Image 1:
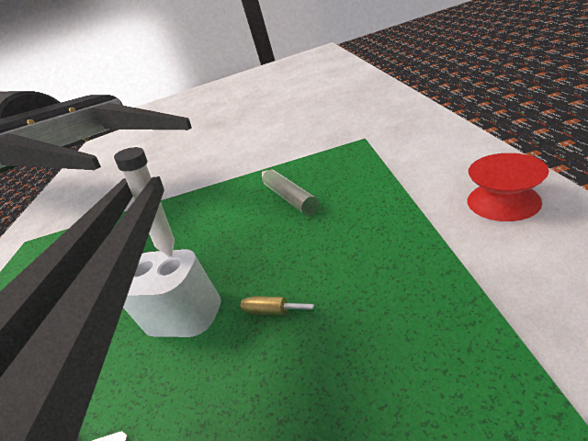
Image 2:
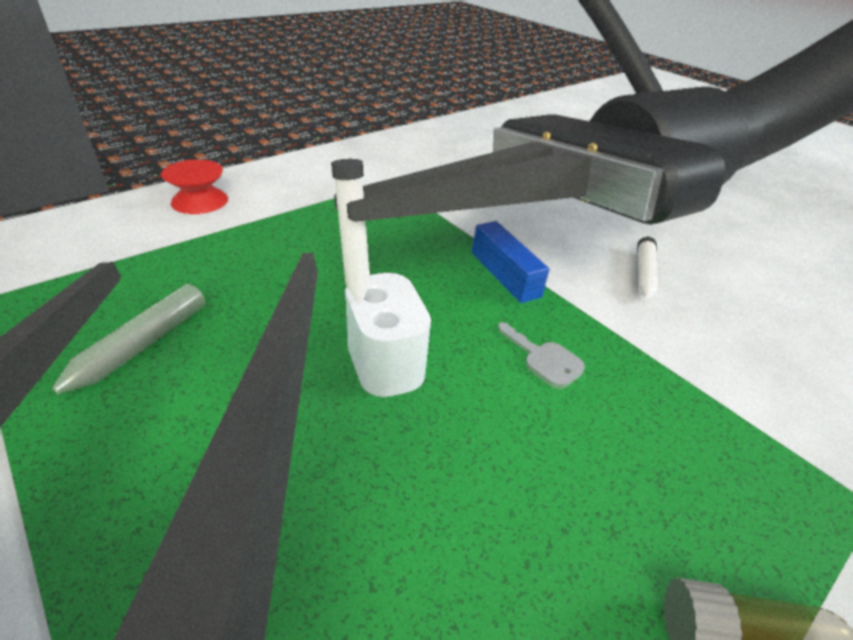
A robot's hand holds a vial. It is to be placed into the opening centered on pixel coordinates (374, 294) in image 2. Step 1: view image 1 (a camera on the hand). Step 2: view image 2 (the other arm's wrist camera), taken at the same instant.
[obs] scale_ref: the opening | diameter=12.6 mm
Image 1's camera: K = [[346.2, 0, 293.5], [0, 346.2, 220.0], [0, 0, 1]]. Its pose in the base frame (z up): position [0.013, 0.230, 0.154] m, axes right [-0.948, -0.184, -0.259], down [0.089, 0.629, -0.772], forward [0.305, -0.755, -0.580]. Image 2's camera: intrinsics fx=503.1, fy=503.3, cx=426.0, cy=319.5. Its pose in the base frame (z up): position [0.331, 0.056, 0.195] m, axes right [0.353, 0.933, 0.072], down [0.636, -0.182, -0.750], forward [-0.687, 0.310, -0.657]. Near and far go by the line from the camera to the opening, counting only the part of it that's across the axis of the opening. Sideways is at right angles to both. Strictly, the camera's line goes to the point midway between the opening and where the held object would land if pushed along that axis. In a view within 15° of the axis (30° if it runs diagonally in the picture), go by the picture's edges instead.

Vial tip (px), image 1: (169, 255)
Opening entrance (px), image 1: (169, 266)
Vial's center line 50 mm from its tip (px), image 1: (140, 183)
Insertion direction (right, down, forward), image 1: [0.26, 0.77, 0.58]
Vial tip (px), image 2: (359, 301)
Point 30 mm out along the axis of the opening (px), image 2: (374, 242)
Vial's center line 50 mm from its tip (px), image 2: (350, 200)
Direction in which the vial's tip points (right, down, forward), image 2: [0.01, 0.86, 0.52]
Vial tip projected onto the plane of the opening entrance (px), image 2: (359, 302)
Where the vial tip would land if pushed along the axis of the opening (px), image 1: (170, 255)
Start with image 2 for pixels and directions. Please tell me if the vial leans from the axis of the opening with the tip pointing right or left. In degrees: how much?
Right, 4°
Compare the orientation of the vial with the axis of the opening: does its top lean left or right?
Left
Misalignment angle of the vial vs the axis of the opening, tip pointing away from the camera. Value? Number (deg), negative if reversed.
-10
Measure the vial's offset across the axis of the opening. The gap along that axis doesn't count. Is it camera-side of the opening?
Yes.
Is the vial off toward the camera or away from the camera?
toward the camera
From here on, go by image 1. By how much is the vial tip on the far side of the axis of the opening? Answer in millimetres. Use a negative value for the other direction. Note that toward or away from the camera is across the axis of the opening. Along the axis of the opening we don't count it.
9.0
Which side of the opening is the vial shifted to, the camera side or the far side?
The far side, 9.0 mm.
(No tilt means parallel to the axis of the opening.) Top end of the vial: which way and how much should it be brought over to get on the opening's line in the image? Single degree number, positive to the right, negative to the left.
-8°
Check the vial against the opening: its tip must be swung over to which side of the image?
Right
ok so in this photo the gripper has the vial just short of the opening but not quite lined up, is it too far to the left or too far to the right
too far to the right
